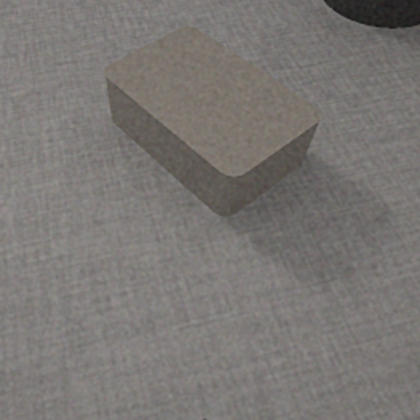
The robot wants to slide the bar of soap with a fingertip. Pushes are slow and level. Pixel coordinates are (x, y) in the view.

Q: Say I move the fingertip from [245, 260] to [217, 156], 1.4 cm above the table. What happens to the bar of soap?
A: It slides along with almost no turn.
